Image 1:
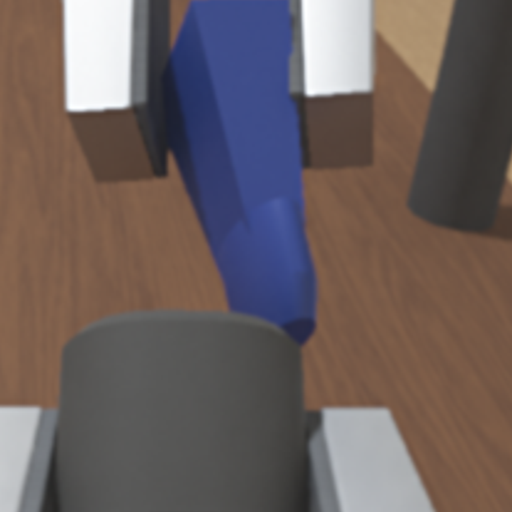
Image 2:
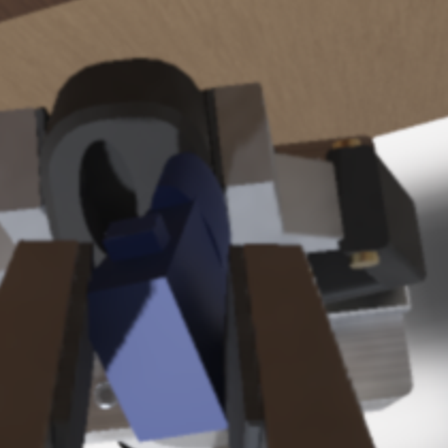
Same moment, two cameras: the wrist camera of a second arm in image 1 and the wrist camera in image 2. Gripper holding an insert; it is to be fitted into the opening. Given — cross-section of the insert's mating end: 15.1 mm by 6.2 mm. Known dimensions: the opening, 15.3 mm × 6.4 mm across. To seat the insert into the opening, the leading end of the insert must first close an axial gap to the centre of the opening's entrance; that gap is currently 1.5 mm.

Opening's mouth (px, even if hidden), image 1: (155, 359)
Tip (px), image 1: (282, 343)
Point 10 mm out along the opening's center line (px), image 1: (157, 252)
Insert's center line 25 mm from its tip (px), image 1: (224, 88)
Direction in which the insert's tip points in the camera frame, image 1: [0.20, 0.92, -0.34]
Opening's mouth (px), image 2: (108, 201)
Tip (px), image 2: (202, 196)
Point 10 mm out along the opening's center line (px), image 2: (103, 244)
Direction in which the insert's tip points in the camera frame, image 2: [0.13, -0.48, 0.87]
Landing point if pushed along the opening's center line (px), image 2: (202, 190)
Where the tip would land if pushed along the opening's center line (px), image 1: (282, 360)

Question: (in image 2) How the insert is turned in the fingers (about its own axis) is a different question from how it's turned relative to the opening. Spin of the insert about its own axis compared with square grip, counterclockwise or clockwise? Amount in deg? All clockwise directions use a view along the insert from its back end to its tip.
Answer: Counterclockwise, 21 degrees

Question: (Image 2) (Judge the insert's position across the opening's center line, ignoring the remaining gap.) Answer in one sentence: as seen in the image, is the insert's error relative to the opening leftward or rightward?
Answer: Its error is rightward.

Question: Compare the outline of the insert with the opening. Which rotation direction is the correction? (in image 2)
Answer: Clockwise

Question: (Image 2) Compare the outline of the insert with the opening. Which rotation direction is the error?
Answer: Counterclockwise

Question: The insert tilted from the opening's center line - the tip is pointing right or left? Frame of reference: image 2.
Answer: Right

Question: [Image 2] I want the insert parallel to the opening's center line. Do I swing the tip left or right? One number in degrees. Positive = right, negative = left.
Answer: -10

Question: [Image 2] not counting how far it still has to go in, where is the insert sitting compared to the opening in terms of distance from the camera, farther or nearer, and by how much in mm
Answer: nearer, 1.7 mm

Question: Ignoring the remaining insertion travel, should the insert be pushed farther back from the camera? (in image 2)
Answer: Yes.

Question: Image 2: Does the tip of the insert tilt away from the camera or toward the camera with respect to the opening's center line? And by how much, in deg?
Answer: Toward, 5 degrees

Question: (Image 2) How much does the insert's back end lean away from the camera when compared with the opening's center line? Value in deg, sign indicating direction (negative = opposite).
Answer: 5

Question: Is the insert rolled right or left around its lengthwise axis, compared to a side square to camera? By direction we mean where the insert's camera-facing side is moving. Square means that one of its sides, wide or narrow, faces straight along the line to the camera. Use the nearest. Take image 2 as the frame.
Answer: Left

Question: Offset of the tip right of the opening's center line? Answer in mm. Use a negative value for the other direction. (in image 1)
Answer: 10.7

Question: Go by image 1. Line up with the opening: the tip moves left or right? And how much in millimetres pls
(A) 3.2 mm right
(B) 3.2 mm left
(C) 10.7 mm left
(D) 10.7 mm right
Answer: C

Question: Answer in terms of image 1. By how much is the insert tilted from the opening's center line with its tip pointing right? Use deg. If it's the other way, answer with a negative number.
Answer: 11

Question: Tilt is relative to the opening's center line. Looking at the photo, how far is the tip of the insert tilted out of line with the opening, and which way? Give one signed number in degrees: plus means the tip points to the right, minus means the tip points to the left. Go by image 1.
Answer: 11°
